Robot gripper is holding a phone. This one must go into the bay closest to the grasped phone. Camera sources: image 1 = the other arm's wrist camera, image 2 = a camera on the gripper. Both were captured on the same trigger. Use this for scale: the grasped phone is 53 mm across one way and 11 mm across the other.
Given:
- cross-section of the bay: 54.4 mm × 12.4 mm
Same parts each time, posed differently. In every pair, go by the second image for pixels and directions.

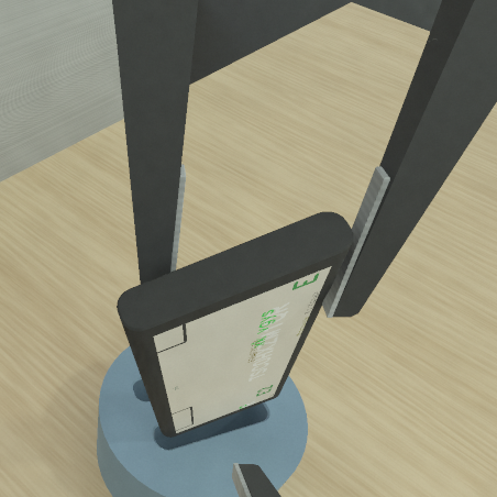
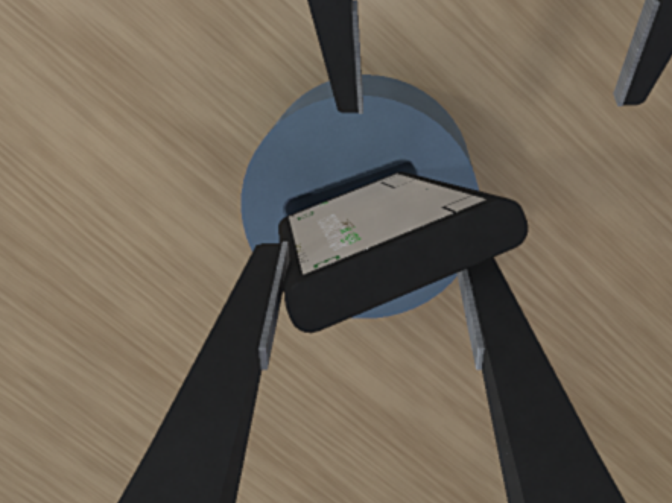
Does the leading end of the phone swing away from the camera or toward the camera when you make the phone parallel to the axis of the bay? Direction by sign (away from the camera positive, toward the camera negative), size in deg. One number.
-18.4
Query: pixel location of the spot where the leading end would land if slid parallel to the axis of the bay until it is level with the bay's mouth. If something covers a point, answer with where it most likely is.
(350, 195)

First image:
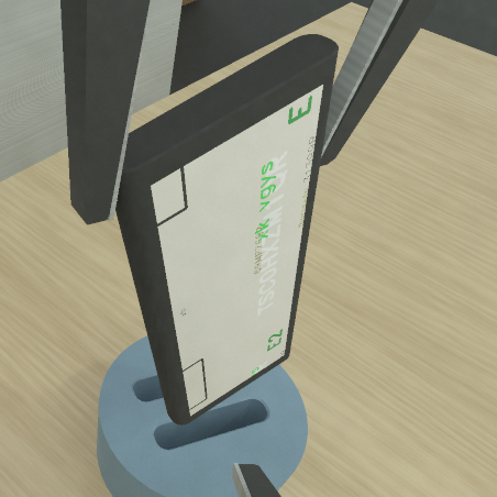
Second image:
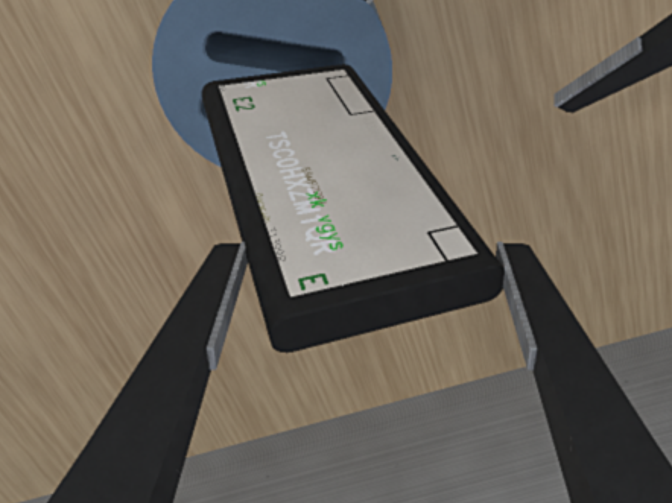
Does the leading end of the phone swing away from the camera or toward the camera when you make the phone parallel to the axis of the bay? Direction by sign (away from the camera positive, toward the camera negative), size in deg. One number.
2.9
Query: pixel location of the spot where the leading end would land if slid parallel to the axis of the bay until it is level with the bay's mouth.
(283, 52)
